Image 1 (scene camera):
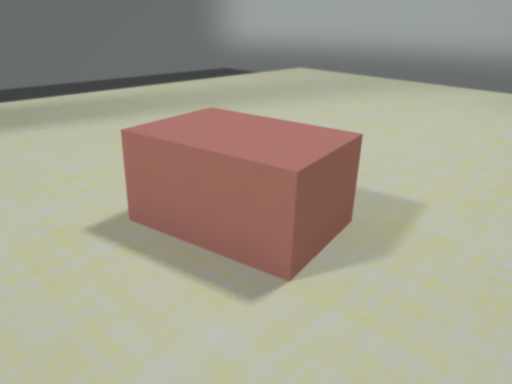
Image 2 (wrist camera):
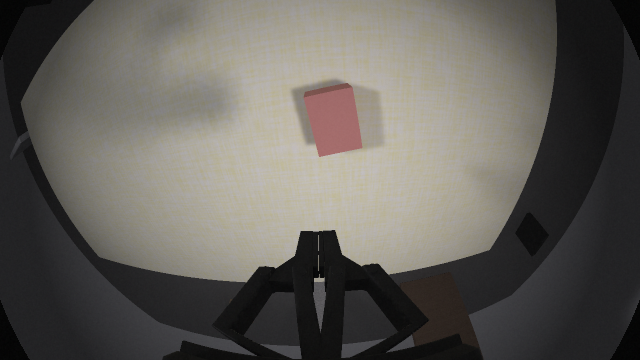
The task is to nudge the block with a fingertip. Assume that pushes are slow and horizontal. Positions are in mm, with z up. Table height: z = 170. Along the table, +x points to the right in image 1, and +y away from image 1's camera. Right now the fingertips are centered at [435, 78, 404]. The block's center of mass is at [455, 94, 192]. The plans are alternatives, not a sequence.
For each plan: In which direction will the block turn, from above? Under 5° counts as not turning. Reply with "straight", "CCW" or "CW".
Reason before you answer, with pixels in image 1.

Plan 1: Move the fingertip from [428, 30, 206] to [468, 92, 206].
Center of mass: [242, 178]
Path: [151, 204] to [274, 149]
Looking along the push, its line passes 13 mm right of the center of mass.
Pushing on the right turns it counterclockwise.
Answer: CCW

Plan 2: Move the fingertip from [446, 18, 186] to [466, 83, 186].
Center of mass: [242, 178]
Path: [207, 286] to [266, 199]
Looking along the push, its line passes 14 mm right of the center of mass.
Pushing on the right turns it counterclockwise.
Answer: CCW
